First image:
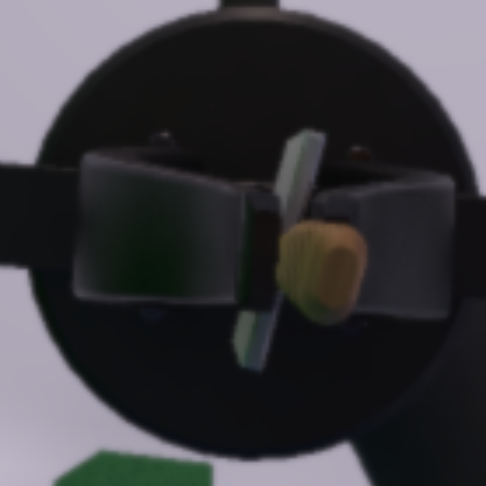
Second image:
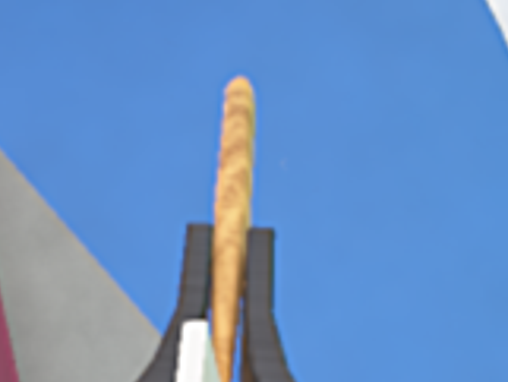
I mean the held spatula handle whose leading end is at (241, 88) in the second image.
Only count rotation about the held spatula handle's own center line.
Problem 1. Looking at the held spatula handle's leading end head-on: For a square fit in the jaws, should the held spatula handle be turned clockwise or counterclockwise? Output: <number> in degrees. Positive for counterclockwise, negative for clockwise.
12
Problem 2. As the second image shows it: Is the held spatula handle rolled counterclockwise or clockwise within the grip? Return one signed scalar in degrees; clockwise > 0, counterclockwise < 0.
-12
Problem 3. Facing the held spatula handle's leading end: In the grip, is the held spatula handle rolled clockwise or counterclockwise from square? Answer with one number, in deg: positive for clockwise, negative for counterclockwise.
12
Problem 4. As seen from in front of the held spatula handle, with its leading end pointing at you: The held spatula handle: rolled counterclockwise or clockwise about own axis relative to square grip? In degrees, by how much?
Clockwise, 12 deg
